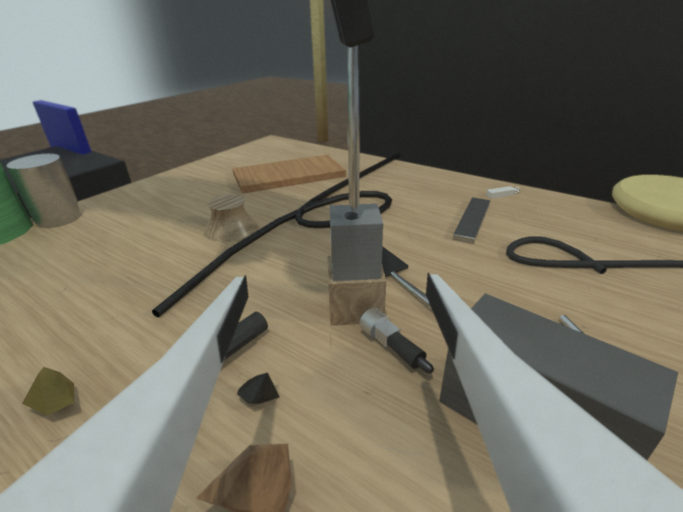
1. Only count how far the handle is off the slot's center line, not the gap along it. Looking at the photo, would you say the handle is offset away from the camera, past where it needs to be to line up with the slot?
No

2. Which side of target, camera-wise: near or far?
Near.

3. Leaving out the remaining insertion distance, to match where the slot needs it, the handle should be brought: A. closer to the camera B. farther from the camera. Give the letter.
B

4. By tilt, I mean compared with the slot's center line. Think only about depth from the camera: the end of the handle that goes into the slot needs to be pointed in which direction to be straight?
Away from the camera

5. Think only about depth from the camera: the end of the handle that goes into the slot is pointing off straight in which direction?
Toward the camera

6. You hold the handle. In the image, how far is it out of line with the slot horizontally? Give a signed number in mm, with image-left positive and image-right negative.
-1.6 mm

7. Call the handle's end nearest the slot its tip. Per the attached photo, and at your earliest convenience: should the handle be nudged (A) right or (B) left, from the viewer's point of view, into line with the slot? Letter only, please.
B

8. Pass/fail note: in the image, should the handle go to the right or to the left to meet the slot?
To the left
